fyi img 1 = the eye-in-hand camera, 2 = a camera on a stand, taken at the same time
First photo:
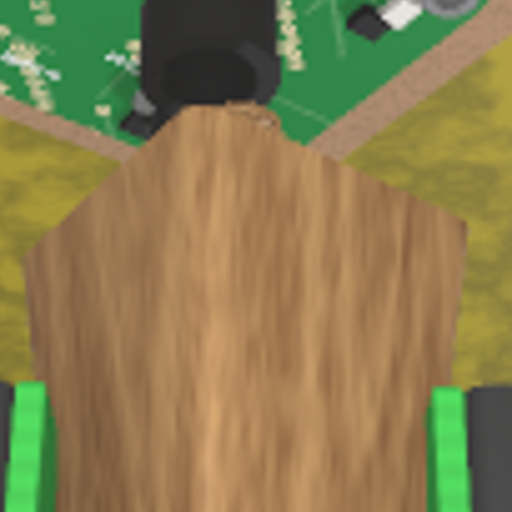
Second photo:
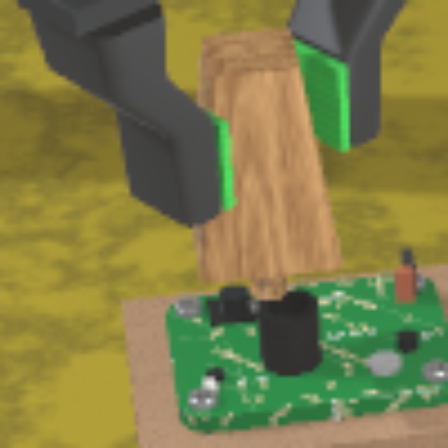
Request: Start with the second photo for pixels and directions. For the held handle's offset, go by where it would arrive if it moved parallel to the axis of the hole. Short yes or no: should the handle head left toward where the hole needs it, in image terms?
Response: No
